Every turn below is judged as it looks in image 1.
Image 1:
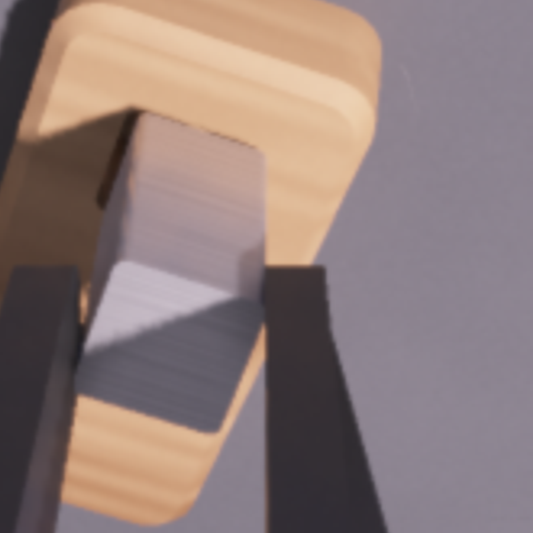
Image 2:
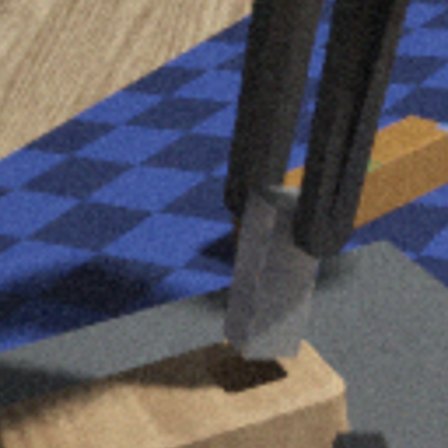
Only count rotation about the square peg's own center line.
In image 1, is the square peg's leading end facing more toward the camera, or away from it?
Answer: Away
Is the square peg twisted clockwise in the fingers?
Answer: Yes
